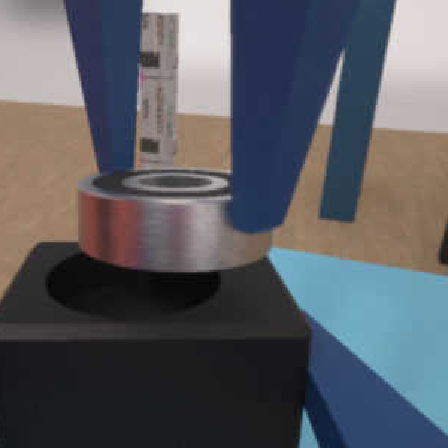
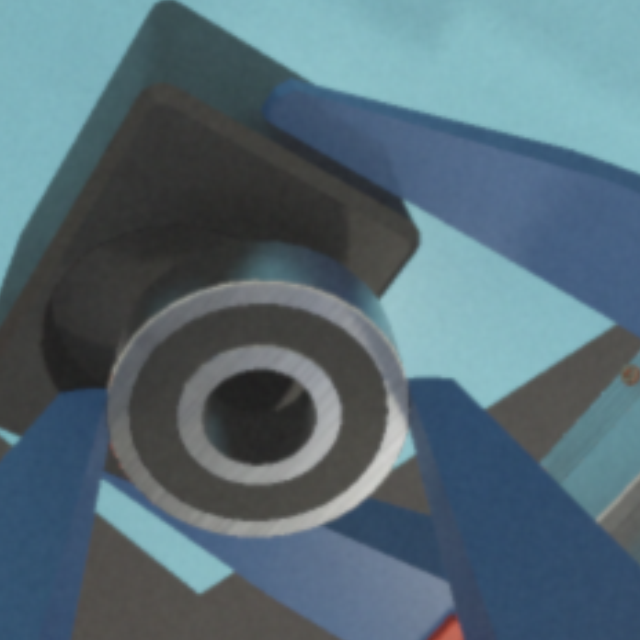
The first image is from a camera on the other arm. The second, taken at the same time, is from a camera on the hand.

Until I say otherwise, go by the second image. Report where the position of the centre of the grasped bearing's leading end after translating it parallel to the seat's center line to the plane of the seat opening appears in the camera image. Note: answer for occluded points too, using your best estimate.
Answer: x=252, y=324
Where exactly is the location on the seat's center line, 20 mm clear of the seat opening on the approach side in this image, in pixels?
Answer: x=174, y=422
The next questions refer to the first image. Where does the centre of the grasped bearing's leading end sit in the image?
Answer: x=174, y=239
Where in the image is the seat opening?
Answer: x=133, y=274
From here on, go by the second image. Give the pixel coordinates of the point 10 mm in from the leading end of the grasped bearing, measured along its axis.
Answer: x=259, y=406
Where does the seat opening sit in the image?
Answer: x=175, y=344
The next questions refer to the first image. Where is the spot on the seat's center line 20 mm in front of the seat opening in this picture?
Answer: x=131, y=194
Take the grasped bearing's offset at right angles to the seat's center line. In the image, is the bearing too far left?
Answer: No
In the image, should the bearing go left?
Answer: Yes
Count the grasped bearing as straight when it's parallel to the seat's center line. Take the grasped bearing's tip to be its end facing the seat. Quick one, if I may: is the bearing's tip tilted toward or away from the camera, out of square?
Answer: Toward
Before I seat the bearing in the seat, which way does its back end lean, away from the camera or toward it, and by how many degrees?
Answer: Away from the camera, by 4 degrees.
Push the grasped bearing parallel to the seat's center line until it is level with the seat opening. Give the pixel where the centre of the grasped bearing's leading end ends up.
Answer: x=173, y=290
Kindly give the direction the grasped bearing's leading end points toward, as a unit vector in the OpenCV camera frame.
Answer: [0.00, 0.97, 0.25]
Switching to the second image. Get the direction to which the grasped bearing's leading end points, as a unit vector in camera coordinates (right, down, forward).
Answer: [-0.05, -0.39, 0.92]
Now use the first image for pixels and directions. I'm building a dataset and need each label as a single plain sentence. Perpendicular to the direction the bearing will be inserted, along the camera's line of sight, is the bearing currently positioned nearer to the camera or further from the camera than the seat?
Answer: It is positioned nearer to the camera.
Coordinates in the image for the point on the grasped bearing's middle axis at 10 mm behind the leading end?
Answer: x=175, y=193
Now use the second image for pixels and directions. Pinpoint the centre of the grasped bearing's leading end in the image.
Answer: x=257, y=368
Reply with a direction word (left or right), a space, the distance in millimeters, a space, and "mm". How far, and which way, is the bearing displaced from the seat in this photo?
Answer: right 12 mm
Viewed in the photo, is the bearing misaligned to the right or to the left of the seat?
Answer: Right
